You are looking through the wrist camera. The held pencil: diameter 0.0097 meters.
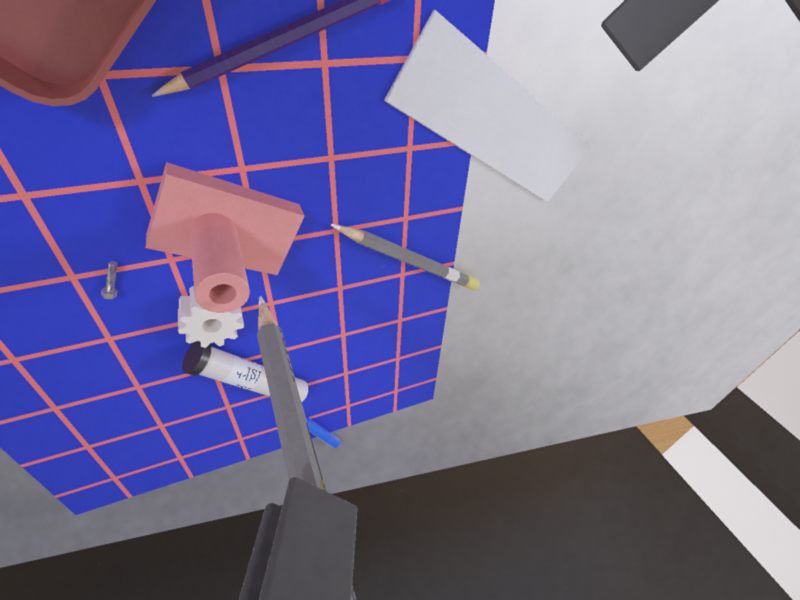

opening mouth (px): (222, 294)
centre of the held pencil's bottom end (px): (260, 297)
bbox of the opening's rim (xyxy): [209, 284, 236, 304]
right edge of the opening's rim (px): (236, 292)
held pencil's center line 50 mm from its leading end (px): (282, 386)
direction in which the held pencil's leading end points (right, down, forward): [-0.38, -0.64, 0.67]
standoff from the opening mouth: 6.6 mm
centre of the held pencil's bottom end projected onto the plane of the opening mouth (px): (258, 288)
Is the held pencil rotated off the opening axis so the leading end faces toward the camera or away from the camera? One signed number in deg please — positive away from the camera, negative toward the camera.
-1.4
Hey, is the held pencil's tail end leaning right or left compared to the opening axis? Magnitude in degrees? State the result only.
right, 0.3°
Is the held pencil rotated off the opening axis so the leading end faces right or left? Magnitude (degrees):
left, 0.3°
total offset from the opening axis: 14.9 mm
